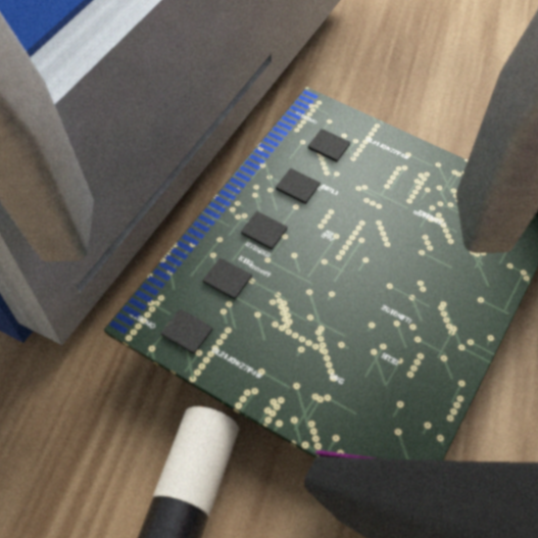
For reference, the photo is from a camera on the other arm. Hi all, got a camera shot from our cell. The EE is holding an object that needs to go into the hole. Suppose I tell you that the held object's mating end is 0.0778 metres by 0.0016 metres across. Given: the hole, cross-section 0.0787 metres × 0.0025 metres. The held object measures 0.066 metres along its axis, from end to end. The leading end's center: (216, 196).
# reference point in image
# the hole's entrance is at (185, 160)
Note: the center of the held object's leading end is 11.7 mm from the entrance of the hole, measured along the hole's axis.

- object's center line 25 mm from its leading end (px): (317, 248)
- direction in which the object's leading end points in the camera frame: [-0.86, -0.46, 0.24]
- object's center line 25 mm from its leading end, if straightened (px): (320, 237)
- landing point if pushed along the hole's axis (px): (171, 178)
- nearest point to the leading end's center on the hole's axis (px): (230, 177)

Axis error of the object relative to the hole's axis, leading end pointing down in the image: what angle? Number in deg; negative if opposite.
-5.3

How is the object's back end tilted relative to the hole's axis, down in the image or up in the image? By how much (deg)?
5.3° down

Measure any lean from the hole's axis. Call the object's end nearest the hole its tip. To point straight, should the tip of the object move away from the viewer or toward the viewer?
away

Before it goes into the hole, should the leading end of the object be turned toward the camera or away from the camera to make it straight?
away

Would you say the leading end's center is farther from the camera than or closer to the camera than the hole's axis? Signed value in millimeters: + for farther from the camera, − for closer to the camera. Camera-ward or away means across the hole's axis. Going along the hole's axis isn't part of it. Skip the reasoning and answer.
-3.5
